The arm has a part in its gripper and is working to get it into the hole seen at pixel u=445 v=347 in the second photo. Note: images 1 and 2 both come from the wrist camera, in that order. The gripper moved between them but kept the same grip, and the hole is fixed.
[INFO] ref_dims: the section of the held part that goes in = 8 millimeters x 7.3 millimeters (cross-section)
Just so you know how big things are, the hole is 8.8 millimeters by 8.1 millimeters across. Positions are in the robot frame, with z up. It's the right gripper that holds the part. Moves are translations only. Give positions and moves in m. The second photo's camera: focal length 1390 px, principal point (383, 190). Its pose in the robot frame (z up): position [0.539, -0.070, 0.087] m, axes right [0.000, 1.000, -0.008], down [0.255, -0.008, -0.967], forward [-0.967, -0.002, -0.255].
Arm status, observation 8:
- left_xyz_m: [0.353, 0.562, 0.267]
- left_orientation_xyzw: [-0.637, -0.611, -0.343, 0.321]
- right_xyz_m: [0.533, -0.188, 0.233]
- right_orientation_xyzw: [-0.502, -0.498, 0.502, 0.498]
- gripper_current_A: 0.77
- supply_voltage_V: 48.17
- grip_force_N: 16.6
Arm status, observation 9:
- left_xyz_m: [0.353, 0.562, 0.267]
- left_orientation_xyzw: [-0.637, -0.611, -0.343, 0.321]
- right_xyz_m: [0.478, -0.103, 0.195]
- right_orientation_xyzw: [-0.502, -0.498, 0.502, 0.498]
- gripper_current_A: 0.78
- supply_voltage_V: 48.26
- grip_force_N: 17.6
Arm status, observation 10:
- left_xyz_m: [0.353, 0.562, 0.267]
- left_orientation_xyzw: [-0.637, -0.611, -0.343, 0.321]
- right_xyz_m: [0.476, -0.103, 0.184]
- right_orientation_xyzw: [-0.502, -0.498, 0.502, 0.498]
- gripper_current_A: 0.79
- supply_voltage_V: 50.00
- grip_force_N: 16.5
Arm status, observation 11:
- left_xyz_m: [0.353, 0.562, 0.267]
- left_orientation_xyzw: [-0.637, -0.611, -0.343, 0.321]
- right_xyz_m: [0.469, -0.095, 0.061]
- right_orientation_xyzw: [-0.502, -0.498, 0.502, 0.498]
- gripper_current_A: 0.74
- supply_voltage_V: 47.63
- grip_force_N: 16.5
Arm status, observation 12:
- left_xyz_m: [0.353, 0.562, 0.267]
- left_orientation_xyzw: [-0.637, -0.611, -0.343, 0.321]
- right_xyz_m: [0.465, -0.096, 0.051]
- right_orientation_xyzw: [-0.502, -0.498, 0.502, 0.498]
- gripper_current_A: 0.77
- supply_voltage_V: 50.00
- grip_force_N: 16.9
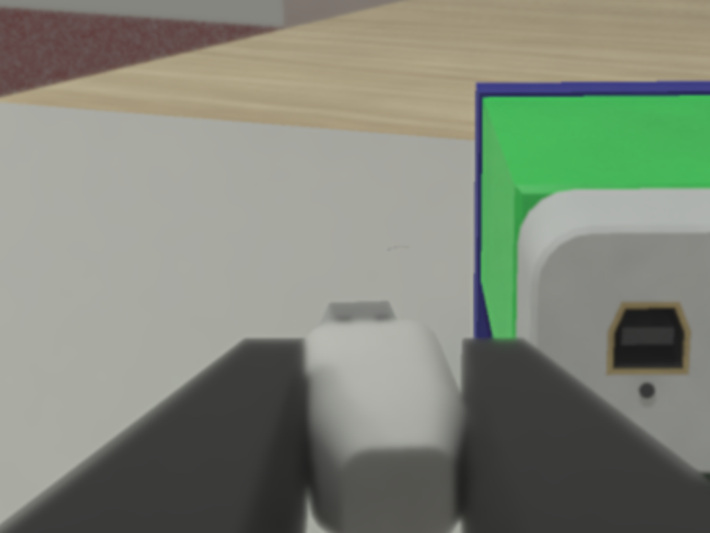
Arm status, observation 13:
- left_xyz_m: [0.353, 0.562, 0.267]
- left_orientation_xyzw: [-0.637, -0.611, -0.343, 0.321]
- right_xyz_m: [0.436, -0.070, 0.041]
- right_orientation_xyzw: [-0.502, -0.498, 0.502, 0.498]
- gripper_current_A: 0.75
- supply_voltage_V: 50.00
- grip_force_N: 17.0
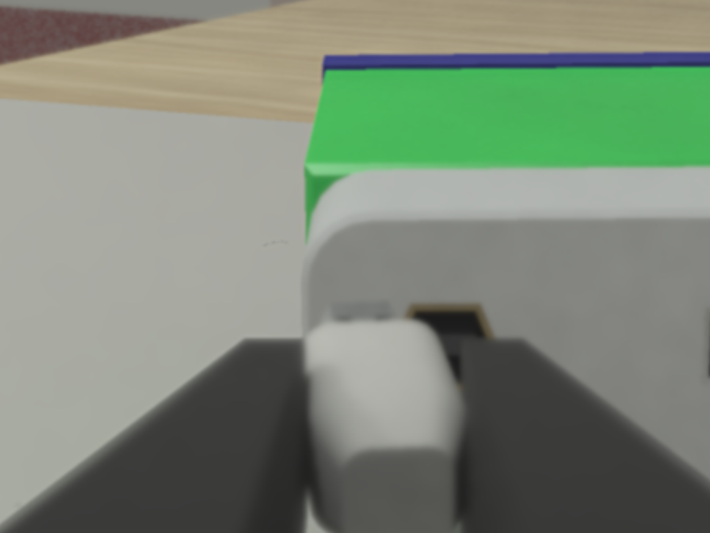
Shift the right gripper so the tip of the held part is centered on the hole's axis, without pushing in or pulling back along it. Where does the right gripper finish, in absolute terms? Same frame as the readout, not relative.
[0.436, -0.061, 0.036]
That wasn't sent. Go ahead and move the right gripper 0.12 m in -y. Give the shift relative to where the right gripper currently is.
[0.000, -0.120, 0.000]
